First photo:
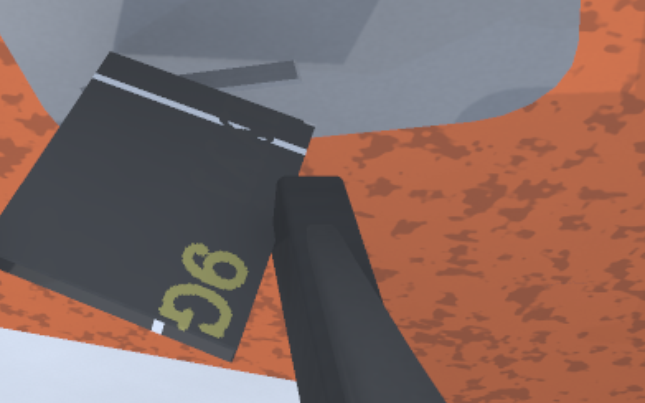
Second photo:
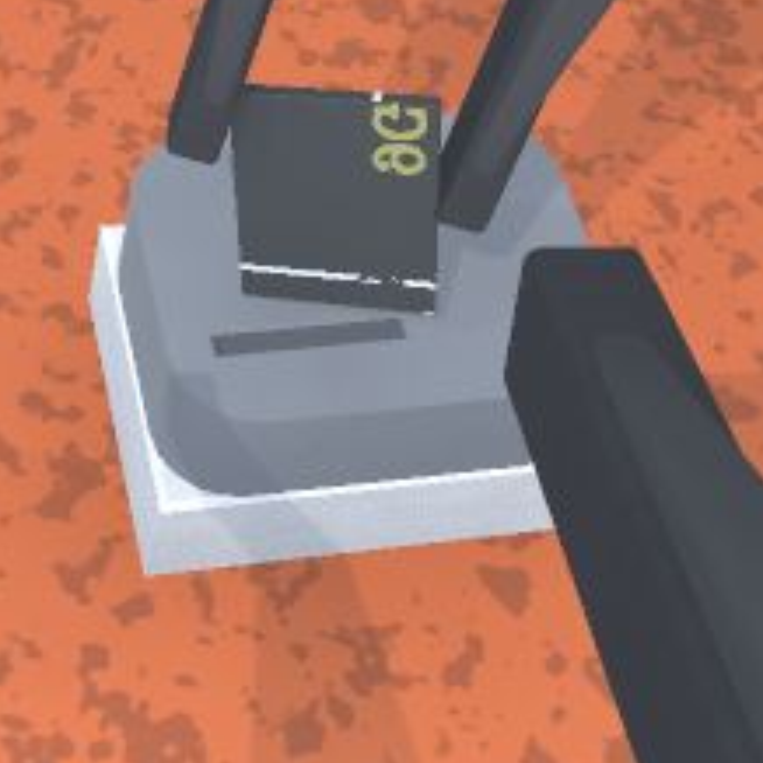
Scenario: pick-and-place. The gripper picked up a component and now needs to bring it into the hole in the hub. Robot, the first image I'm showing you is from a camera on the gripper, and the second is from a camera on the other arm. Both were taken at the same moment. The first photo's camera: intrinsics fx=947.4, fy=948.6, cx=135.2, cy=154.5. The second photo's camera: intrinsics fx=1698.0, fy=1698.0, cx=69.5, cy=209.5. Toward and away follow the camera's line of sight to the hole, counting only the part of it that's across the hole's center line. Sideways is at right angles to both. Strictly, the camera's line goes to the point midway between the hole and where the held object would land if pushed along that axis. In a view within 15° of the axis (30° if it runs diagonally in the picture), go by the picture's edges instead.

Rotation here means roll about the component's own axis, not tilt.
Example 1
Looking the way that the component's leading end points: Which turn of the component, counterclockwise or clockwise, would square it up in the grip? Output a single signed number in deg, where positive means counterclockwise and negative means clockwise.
+10
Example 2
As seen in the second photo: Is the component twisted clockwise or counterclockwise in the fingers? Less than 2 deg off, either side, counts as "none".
clockwise
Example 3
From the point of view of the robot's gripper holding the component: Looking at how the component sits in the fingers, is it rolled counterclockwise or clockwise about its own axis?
clockwise
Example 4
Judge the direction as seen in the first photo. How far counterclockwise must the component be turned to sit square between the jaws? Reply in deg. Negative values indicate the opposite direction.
+10
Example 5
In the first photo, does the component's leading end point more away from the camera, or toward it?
away
